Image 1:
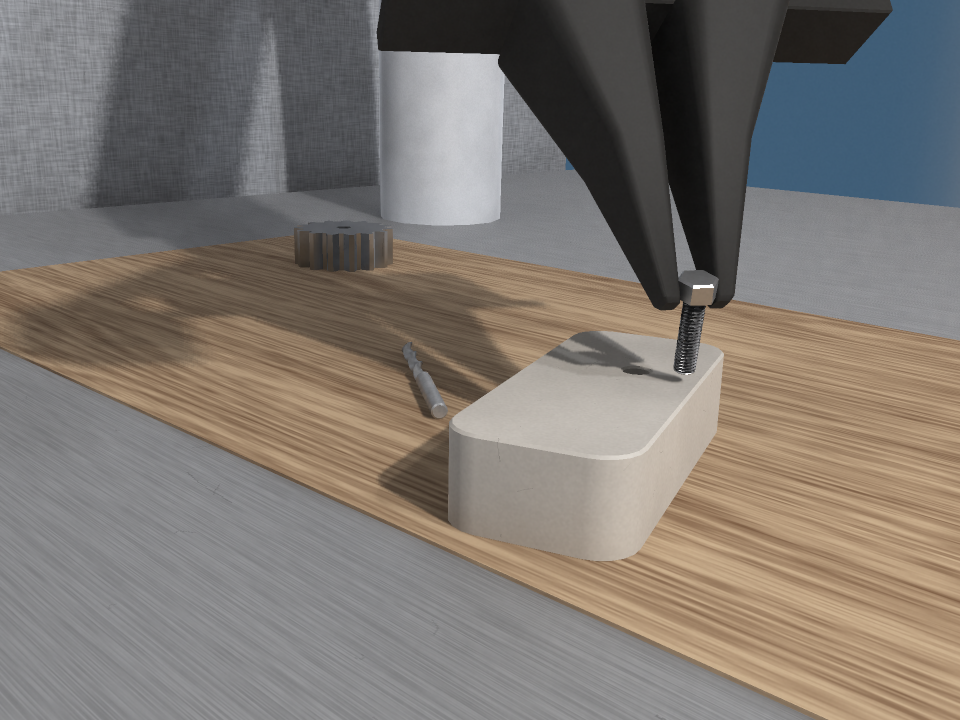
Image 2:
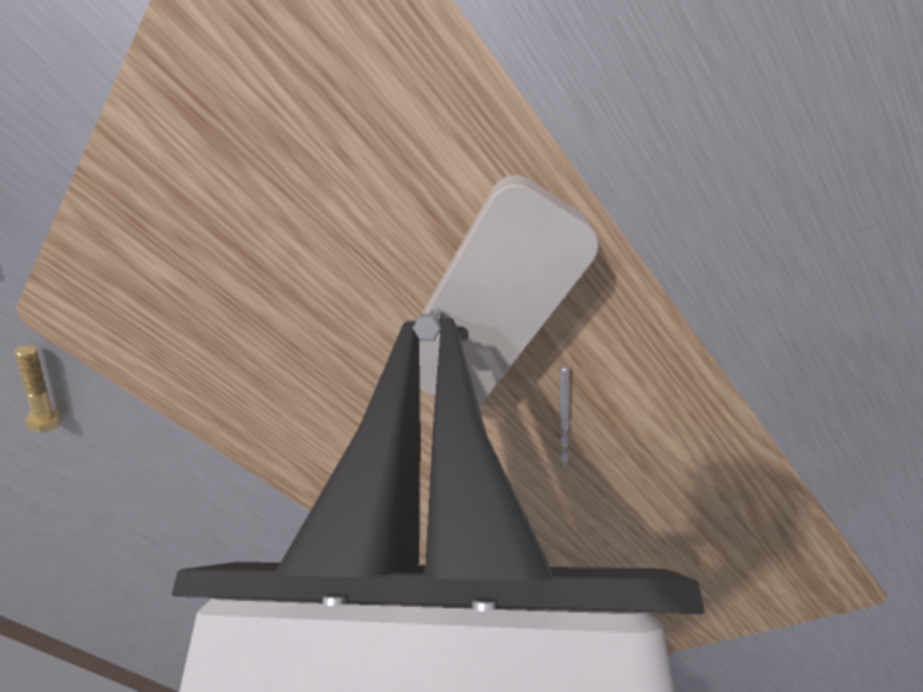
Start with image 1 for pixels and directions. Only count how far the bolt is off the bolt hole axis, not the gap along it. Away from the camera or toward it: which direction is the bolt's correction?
Away from the camera.

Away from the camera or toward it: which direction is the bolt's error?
Toward the camera.

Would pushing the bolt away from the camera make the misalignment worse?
No

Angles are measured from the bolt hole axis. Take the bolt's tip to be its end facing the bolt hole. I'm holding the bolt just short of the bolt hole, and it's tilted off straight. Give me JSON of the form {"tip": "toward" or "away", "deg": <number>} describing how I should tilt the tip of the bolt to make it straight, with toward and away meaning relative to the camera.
{"tip": "toward", "deg": 15}

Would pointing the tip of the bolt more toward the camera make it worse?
No

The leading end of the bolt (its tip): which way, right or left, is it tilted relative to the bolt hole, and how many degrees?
Left, 3°

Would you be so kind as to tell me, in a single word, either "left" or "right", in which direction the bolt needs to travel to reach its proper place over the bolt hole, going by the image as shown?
left
